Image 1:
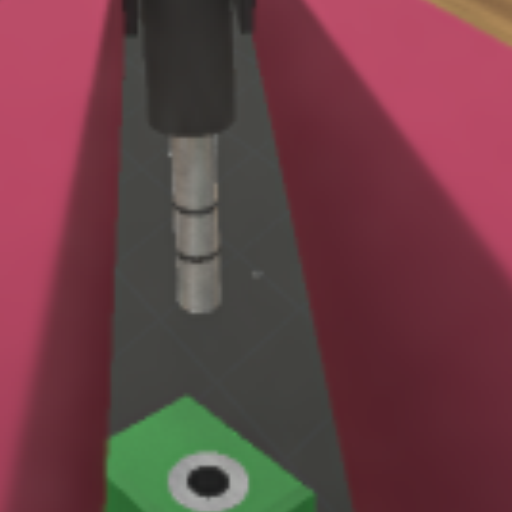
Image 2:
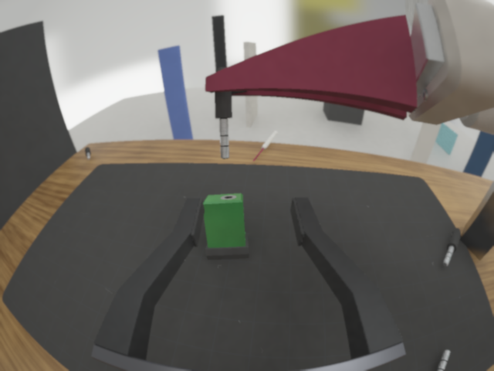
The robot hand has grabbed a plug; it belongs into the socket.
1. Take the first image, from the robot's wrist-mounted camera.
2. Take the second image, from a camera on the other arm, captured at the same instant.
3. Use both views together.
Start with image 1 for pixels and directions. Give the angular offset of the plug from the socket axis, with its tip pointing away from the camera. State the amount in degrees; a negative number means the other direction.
+4
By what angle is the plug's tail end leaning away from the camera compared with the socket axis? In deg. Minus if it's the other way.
-4
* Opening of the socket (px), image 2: [228, 197]
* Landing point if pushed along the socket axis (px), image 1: [202, 483]
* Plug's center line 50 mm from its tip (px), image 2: [223, 91]
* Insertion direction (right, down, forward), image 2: [0.05, 0.97, 0.24]
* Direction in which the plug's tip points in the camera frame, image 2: [0.02, 0.95, 0.30]
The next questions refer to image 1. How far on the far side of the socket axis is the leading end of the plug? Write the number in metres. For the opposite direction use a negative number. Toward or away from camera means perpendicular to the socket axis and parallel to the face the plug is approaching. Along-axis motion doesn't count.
0.000
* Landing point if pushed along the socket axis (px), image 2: [228, 197]
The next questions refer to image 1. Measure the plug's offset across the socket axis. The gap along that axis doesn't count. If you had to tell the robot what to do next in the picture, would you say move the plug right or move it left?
I'd say move it right.
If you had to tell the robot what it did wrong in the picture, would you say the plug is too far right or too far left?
I'd say it's too far left.
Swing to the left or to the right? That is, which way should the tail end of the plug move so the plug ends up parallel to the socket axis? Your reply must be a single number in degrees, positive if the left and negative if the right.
-2
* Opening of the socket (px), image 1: [208, 481]
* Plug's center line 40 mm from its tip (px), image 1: [188, 50]
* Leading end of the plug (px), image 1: [200, 304]
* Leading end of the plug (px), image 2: [225, 158]
